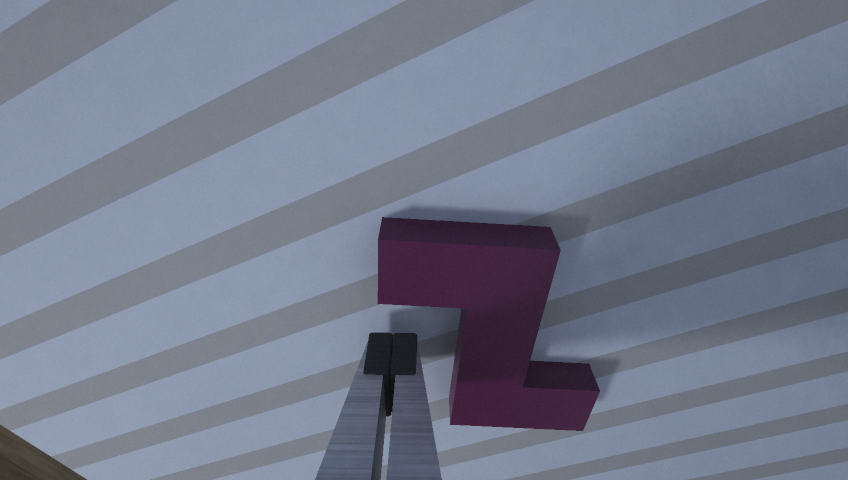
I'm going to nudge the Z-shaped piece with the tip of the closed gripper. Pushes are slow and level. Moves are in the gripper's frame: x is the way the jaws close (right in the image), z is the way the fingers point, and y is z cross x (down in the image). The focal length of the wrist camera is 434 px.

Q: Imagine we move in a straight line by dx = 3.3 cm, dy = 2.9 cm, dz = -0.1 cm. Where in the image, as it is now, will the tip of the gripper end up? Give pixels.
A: (491, 413)

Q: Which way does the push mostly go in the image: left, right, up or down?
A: right

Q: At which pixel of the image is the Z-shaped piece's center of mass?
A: (494, 336)

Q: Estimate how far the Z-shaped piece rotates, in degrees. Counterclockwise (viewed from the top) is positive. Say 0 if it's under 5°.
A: 23

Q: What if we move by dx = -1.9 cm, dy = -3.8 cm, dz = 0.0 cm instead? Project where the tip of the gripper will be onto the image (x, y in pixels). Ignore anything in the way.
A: (318, 259)

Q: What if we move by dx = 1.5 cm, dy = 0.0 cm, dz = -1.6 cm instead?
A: (441, 399)

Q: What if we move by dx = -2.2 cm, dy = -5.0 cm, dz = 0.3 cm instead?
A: (302, 213)
